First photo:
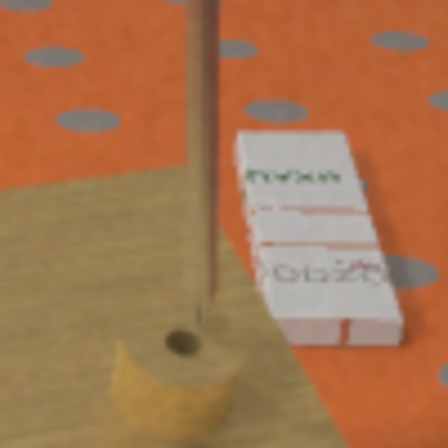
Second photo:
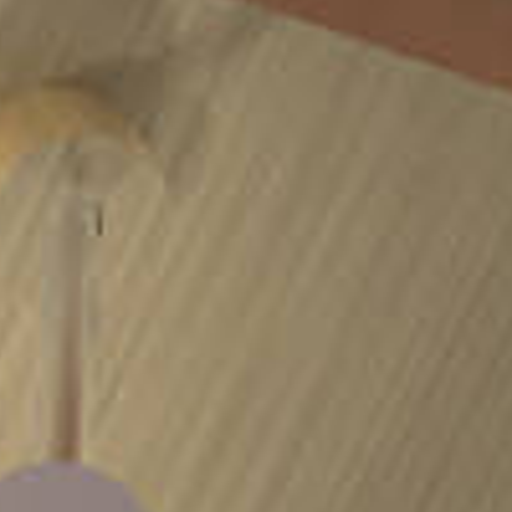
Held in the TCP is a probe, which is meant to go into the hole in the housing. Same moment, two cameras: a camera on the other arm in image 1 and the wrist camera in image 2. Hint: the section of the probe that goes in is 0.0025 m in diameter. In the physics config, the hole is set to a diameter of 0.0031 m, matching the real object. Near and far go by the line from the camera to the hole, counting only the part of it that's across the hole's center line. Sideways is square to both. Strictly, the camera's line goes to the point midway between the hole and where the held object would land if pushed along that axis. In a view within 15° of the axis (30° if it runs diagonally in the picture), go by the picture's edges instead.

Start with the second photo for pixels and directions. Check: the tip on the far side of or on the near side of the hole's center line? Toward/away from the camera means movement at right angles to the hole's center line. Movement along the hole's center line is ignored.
Near side

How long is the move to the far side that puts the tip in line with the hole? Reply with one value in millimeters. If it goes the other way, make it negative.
2.0

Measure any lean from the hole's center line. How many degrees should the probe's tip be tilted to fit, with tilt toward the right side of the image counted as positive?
-14°

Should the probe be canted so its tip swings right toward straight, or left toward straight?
Left

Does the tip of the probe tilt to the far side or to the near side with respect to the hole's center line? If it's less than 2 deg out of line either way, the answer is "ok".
Far side

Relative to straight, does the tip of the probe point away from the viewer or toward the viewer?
away
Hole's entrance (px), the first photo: [183, 342]
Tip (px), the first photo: [201, 329]
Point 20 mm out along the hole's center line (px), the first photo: [236, 135]
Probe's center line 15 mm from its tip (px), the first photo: [202, 155]
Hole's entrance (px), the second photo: [75, 224]
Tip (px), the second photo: [75, 187]
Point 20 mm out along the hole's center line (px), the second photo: [181, 408]
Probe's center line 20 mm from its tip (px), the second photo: [65, 372]
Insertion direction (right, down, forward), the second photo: [-0.27, -0.40, 0.88]
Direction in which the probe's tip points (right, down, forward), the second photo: [0.00, -0.40, 0.92]
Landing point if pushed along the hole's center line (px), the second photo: [74, 185]
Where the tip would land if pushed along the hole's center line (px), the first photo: [201, 331]

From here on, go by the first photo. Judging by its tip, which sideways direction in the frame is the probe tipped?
Right
